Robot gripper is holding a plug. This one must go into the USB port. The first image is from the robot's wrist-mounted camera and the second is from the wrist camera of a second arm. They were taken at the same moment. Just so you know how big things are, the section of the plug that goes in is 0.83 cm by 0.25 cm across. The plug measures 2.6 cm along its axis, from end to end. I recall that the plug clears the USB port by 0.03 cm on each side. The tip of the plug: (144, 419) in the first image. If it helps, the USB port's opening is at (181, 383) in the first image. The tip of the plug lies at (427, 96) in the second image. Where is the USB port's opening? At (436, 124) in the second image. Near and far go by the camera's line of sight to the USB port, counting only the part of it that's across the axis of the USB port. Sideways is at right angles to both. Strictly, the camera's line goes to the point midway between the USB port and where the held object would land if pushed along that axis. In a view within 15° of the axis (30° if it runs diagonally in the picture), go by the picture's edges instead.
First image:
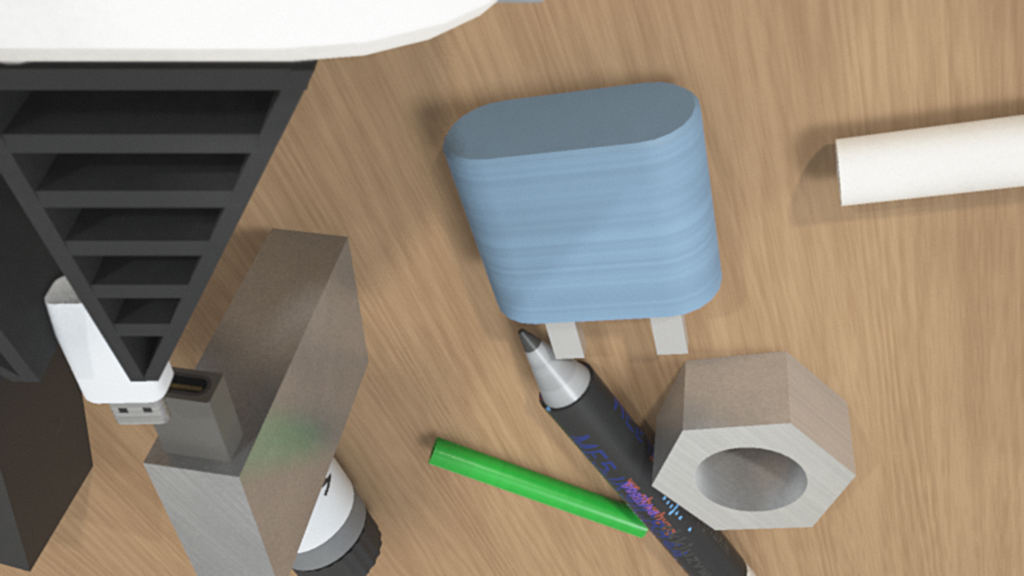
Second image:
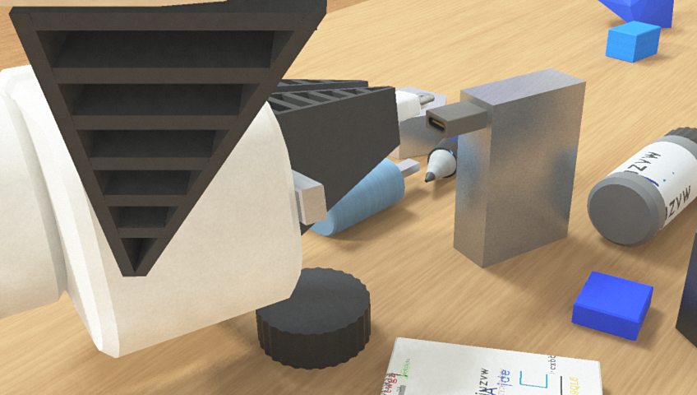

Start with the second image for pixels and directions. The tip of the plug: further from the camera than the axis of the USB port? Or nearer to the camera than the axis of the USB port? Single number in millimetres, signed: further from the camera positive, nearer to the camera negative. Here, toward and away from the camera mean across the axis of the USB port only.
-4.8
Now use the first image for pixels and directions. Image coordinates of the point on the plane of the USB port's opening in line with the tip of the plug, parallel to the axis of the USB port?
(151, 435)
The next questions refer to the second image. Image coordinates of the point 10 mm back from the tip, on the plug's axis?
(402, 105)
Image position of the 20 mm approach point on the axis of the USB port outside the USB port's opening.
(385, 137)
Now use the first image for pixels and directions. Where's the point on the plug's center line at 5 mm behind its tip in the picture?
(134, 396)
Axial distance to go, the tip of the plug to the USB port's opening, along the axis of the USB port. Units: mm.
4.1 mm
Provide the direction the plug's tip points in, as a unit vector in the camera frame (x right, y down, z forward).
[0.03, 0.77, 0.64]
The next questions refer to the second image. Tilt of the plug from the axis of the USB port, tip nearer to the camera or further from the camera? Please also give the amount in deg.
Further, 0.4°
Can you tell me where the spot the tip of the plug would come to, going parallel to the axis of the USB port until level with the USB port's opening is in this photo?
(437, 93)
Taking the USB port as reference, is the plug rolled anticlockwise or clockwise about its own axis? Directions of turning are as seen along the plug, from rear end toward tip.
Anticlockwise
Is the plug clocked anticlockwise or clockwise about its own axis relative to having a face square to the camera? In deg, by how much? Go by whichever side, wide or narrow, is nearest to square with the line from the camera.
Clockwise, 18.5°
